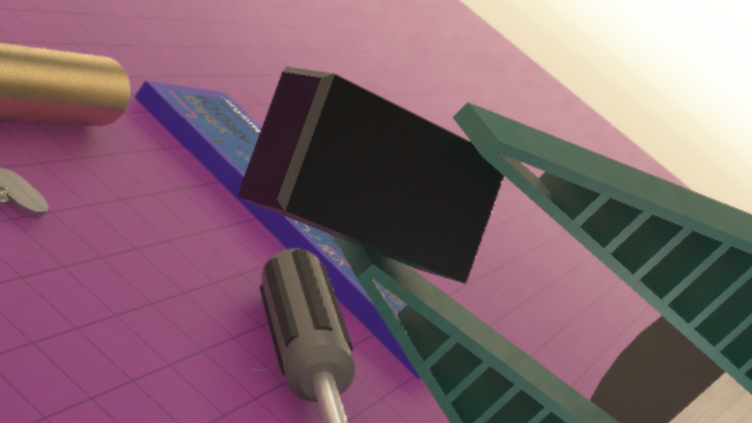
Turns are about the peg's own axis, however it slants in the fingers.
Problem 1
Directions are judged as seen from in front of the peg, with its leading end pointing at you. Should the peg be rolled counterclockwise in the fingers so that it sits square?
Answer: No
